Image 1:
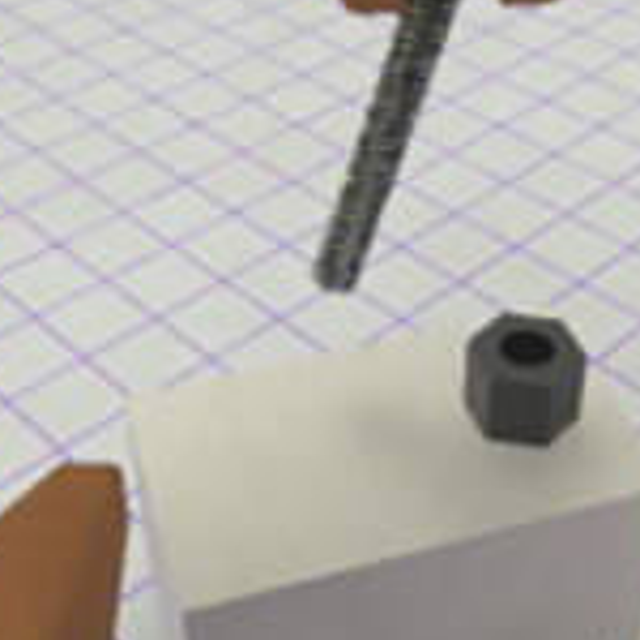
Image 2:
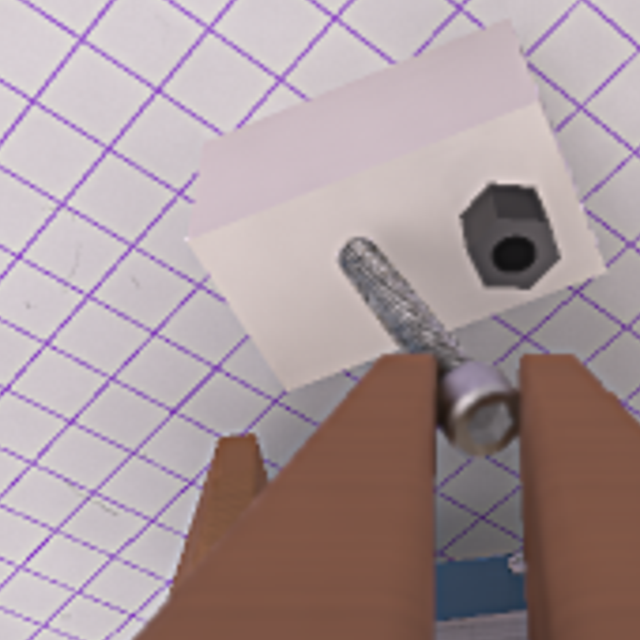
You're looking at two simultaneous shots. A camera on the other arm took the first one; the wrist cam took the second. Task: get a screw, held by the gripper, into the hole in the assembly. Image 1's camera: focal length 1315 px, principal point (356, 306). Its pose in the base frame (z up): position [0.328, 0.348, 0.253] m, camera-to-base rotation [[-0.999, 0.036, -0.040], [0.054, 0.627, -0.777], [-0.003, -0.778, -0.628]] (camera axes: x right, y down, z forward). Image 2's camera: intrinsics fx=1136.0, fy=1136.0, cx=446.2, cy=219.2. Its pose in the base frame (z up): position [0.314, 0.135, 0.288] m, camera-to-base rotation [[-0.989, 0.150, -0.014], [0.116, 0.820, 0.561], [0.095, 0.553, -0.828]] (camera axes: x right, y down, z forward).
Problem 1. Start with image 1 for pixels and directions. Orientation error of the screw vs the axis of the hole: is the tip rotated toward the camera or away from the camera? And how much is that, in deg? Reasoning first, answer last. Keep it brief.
If it were straight, the screw would be seen about 52° from end-on
It's seen about 61° from end-on
Its back end leans 61 - 52 = 9° away from the camera, so its tip points toward the camera
=> toward, 9°

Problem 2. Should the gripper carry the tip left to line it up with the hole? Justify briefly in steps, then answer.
Tip at (332, 282), hole at (527, 348)
Gap along the axis ≈ 4.8 mm
Pushed straight in, it lands at (332, 313)
Its miss has a component of 195.5 px left
Scale that way ≈ 8.49 px/mm
Offset = 195.5 / 8.49 = 23.0 mm
=> no

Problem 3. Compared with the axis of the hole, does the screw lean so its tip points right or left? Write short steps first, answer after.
Tip at (332, 282)
30 mm back along its center line: (415, 48)
If it were straight, that would be at (327, 51)
The difference has a component of 85.6 px right
At about 9.53 px/mm, that's 85.6 / 9.53 = 9.0 mm
Its back end leans asin(9.0 / 30) = 17° that way, so its tip points left
=> left

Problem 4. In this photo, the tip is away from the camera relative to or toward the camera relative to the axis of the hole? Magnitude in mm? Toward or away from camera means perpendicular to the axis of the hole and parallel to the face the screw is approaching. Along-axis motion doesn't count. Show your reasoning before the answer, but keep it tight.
Image 1: tip at (332, 282), hole at (527, 348)
Image 2: tip at (356, 255), hole at (514, 254)
Let g be the gap along the axis, d the offset away from image 1's camera, and s the offset to the right in image 1
s ≈ -23.0 mm
In image 1 it looks 5.3 mm out along the axis: 0.76 g + 0.64 d + 0.06 s = 5.3
In image 2 it looks -5.2 mm out along the axis: 0.6 g - 0.78 d + 0.19 s = -5.2
Solving: g = 4.8 mm, d = 4.7 mm
=> away, 4.7 mm

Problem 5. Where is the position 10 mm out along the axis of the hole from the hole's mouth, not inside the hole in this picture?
(534, 279)

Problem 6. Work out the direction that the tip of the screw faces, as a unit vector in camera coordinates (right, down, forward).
[-0.31, 0.81, 0.49]

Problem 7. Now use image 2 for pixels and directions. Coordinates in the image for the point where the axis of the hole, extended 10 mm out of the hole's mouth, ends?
(524, 296)

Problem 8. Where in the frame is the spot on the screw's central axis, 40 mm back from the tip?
(473, 404)

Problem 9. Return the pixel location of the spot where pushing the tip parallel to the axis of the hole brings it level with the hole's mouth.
(355, 235)

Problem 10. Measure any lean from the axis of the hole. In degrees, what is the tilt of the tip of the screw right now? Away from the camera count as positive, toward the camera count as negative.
+7°

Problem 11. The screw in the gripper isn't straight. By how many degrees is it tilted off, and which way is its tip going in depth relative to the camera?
7°, tip away from the camera
